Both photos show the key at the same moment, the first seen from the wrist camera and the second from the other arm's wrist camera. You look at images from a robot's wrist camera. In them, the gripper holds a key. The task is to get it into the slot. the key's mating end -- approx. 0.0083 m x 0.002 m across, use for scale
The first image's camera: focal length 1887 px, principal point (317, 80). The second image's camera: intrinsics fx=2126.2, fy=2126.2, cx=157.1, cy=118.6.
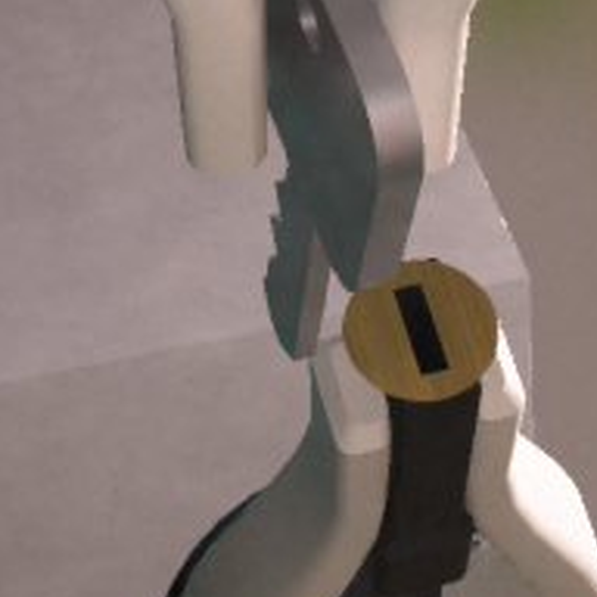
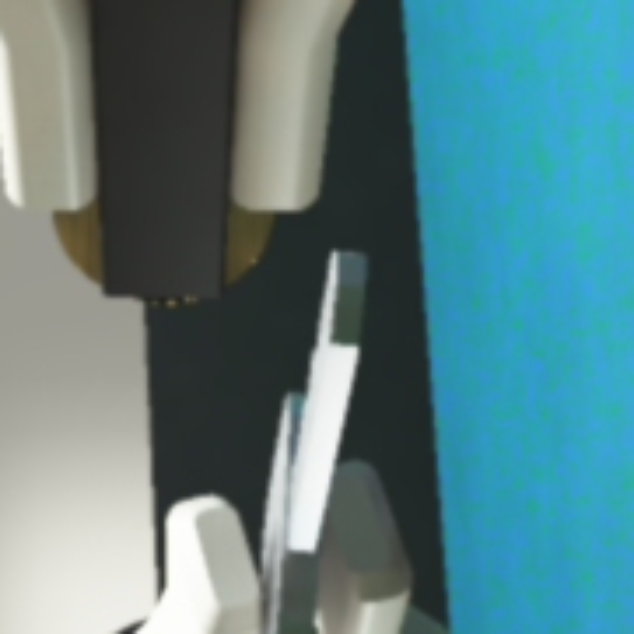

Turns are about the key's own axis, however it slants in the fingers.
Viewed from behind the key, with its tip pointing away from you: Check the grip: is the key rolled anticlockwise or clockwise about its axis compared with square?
anticlockwise
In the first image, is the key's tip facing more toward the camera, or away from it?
away
